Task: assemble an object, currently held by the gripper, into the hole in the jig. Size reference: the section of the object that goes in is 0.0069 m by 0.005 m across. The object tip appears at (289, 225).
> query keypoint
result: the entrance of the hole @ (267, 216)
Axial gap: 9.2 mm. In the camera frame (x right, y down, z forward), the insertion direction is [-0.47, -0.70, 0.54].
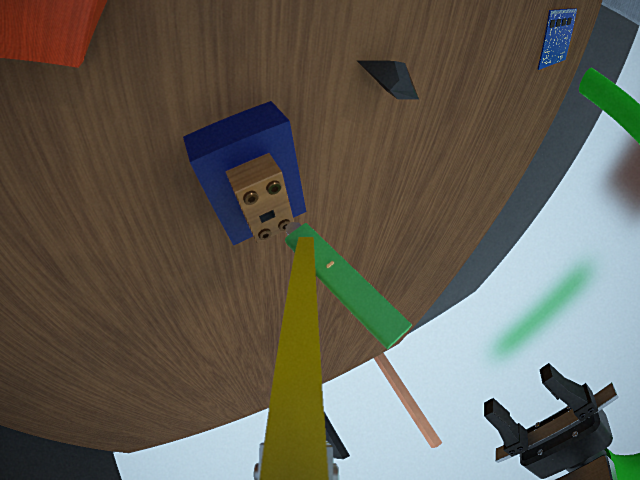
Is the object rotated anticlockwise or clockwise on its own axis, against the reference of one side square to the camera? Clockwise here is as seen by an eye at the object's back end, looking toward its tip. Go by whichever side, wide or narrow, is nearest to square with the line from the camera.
Clockwise
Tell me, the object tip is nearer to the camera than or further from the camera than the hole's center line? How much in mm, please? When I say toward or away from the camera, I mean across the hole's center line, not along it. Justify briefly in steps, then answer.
Tip at (289, 225), hole at (267, 216)
Gap along the axis ≈ 9.2 mm
Pushed straight in, it lands at (281, 212)
Its miss has a component of 3.1 px further from the camera
Scale that way ≈ 1.43 px/mm
Offset = 3.1 / 1.43 = 2.2 mm
Answer: 2.2 mm further
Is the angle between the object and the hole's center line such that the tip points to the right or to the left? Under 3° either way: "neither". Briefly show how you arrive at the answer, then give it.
Tip at (289, 225)
50 mm back along its center line: (367, 305)
If it were straight, that would be at (345, 319)
The difference has a component of 26.6 px to the right
At about 2.71 px/mm, that's 26.6 / 2.71 = 9.8 mm
Its back end leans asin(9.8 / 50) = 11° that way, so its tip points to the left
Answer: Left
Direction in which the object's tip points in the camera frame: [-0.63, -0.61, 0.48]
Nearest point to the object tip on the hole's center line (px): (274, 230)
